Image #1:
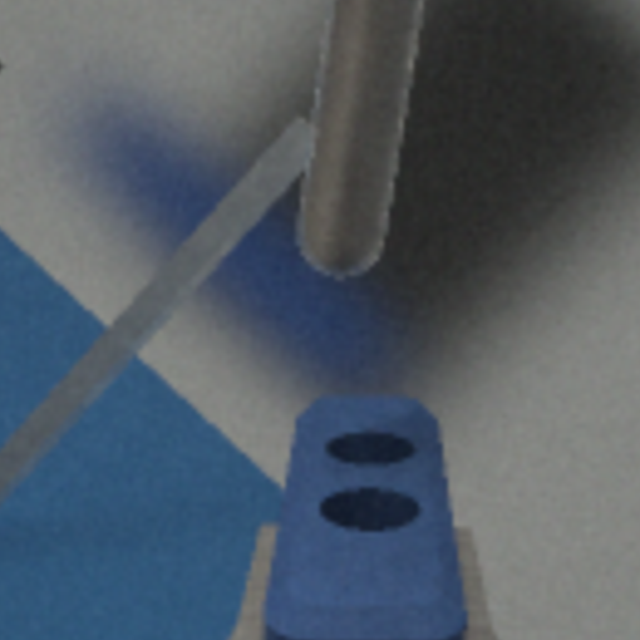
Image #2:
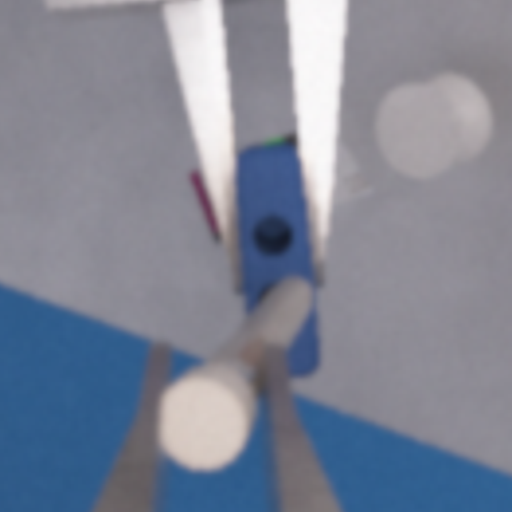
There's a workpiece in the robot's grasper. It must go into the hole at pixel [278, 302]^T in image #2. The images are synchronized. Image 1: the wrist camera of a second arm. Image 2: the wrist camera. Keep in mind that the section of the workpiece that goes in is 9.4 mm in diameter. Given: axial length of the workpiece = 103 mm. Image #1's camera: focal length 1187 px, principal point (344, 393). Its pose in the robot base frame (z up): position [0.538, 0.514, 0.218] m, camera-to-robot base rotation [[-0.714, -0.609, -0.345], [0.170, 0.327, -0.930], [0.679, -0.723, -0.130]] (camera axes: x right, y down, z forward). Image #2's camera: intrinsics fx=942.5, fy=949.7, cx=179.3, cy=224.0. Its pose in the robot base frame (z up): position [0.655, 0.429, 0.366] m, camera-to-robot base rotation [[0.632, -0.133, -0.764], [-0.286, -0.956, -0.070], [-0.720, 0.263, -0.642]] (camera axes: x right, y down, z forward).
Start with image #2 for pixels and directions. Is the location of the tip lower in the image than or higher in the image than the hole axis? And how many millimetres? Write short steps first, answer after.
Tip at (295, 294), hole at (278, 302)
Gap along the axis ≈ 22.3 mm
Pushed straight in, it lands at (292, 279)
Its miss has a component of 23.1 px toward the top of the picture
Scale that way ≈ 3.88 px/mm
Offset = 23.1 / 3.88 = 6.0 mm
So: 6.0 mm higher
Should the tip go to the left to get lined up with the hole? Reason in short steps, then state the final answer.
Tip at (295, 294), hole at (278, 302)
Gap along the axis ≈ 22.3 mm
Pushed straight in, it lands at (292, 279)
Its miss has a component of 13.9 px to the right
Scale that way ≈ 3.92 px/mm
Offset = 13.9 / 3.92 = 3.5 mm
So: yes
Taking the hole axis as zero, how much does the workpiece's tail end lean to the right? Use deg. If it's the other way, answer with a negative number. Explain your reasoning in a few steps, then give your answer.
Tip at (295, 294)
50 mm back along its center line: (263, 338)
If it were straight, that would be at (303, 342)
The difference has a component of 40.1 px to the left
At about 5.56 px/mm, that's 40.1 / 5.56 = 7.2 mm
Its tail end leans asin(7.2 / 50) = 8° that way, so its tip points to the right
So: -8
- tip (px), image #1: (334, 274)
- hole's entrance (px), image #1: (370, 447)
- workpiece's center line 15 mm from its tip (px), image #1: (355, 135)
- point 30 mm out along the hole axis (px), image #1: (373, 194)
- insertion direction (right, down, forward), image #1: [-0.01, 0.94, 0.33]
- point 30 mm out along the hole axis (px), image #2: (280, 326)
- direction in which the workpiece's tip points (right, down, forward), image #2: [0.24, -0.09, 0.97]
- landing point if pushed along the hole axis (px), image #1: (333, 465)
